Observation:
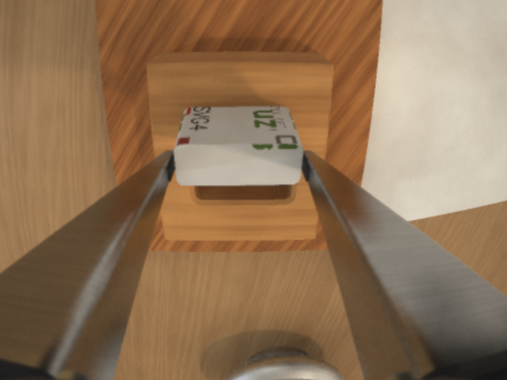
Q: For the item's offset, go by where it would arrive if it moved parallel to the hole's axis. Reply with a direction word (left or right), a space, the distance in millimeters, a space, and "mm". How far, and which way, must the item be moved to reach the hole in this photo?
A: right 2.2 mm

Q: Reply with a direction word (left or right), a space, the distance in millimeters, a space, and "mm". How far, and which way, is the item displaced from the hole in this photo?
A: left 2.2 mm

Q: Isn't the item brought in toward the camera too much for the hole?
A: Yes

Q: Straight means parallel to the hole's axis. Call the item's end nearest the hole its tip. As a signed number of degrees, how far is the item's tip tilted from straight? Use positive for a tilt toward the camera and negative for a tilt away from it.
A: +5°
